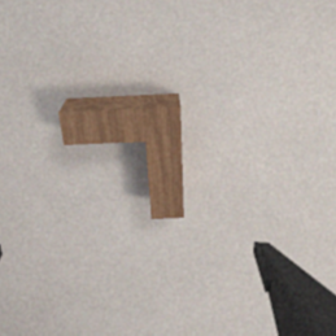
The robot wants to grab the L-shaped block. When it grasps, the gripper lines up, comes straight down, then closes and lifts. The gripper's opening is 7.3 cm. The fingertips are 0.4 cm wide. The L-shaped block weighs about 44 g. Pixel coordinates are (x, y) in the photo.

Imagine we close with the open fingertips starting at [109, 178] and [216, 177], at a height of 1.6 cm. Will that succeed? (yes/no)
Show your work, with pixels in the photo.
Way in: clear.
The fingers overlap it by 0.7 cm from their tips.
Width at the pads: 2.2 cm
Once gripped, the pads press on it head-on.
Weight: about 44 g
Center of mass: [142, 143], 2.9 cm horizontally from the middle of where it's gripped
The pads can hold that.
Answer: yes
